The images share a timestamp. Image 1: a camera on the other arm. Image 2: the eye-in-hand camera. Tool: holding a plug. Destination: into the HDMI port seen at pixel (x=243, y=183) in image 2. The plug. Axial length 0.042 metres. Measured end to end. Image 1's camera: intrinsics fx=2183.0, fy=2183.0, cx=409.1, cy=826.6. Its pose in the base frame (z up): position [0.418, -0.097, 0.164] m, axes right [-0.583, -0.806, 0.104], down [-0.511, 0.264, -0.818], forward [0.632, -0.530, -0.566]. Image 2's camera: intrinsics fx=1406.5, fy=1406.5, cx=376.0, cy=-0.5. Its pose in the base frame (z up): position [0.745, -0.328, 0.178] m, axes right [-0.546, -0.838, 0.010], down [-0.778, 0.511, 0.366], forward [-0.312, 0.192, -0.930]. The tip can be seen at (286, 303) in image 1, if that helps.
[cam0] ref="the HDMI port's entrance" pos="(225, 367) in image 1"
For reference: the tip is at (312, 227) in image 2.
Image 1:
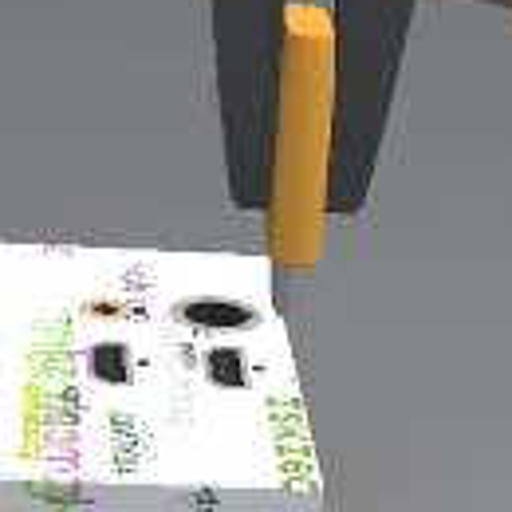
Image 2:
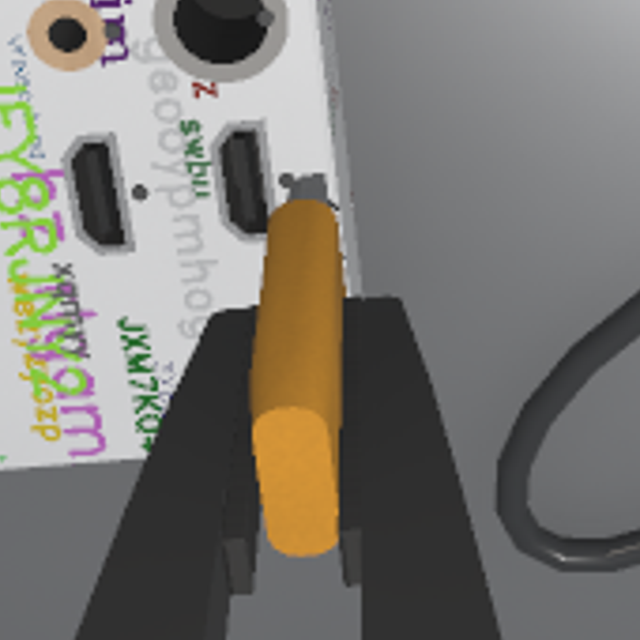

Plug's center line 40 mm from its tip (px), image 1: (306, 34)
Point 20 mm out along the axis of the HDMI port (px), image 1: (233, 242)
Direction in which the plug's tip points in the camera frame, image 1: [-0.10, 0.81, 0.57]
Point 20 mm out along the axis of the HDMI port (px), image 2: (229, 274)
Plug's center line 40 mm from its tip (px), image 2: (297, 468)
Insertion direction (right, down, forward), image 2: [-0.01, -0.37, 0.93]
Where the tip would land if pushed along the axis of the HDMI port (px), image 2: (315, 180)
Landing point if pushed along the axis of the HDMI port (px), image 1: (281, 371)
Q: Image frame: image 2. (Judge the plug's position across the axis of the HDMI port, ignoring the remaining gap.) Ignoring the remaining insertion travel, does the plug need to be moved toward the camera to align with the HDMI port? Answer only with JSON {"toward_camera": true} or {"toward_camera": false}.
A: {"toward_camera": false}
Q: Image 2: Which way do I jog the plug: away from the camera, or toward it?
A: away
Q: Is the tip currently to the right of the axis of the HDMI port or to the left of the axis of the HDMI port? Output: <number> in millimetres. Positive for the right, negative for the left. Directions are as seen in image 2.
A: +8.5
